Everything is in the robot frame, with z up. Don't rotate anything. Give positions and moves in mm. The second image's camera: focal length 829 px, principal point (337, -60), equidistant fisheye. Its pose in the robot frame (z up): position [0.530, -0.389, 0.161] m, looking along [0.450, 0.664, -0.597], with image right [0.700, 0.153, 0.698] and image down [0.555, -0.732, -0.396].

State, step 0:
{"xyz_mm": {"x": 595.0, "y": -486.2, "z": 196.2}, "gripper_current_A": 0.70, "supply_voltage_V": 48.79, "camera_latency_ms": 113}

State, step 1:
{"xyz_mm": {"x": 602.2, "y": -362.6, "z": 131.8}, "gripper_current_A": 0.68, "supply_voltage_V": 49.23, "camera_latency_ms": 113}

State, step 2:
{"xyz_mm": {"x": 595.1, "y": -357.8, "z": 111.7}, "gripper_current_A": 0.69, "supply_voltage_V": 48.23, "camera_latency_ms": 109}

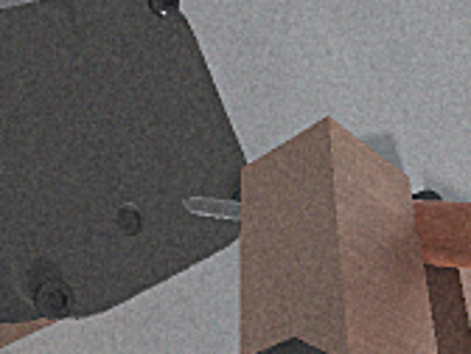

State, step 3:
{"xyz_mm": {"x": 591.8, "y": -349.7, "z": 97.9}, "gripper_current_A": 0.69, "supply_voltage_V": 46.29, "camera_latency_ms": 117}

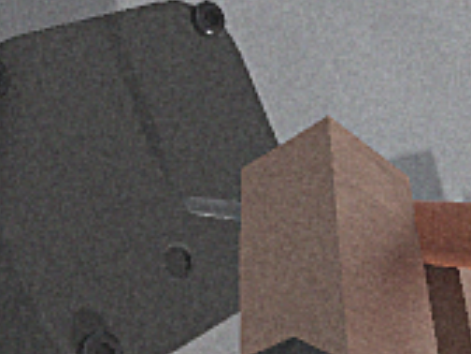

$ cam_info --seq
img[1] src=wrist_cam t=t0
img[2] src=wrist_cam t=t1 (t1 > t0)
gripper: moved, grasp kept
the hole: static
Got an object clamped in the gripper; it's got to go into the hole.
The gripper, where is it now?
{"x": 591.8, "y": -349.7, "z": 97.9}
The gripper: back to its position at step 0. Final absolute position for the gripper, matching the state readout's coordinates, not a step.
{"x": 595.0, "y": -486.2, "z": 196.2}
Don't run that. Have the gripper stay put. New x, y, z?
{"x": 591.8, "y": -349.7, "z": 97.9}
